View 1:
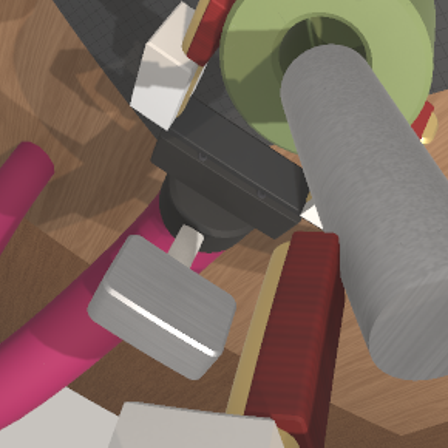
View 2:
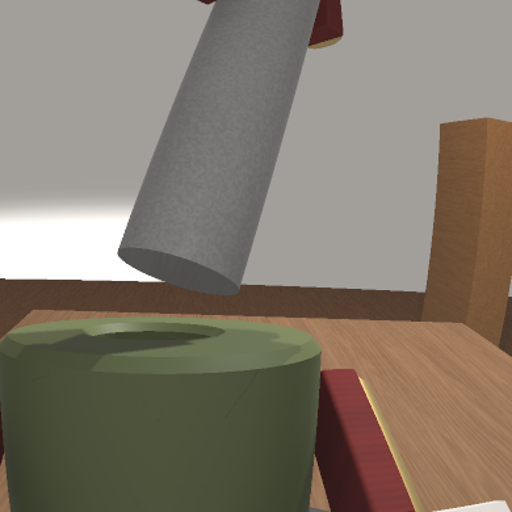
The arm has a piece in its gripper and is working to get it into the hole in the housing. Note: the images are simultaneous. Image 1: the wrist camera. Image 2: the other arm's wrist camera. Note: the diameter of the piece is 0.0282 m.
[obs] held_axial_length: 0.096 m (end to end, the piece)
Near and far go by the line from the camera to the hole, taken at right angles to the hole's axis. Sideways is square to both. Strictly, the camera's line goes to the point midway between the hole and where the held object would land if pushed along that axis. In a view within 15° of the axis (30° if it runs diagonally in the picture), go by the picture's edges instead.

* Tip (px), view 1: (327, 89)
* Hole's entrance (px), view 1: (320, 61)
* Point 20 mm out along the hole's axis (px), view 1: (307, 88)
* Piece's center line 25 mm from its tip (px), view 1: (346, 128)
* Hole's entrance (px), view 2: (152, 329)
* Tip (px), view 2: (177, 273)
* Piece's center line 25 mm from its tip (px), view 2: (209, 174)
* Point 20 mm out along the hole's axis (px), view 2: (153, 240)
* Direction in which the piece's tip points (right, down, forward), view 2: [-0.30, 0.94, -0.15]
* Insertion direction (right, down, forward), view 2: [-0.01, 1.00, 0.09]
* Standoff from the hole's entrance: 12.7 mm
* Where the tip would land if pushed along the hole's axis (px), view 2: (176, 330)
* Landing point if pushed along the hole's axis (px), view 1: (334, 71)
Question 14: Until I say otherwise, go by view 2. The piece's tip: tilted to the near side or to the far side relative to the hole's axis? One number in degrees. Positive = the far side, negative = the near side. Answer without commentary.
-13.1
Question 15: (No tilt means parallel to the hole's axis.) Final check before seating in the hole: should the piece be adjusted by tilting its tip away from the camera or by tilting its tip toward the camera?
It should be adjusted by tilting its tip 13.1° away from the camera.
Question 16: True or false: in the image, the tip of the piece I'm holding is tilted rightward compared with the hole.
False
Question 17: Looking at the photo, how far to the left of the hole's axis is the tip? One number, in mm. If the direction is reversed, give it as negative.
-5.4
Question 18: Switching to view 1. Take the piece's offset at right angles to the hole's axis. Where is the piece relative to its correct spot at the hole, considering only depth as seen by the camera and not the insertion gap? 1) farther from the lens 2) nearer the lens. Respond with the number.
1
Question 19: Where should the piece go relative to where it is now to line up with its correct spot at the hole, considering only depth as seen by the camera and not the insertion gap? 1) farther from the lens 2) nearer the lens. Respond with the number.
2
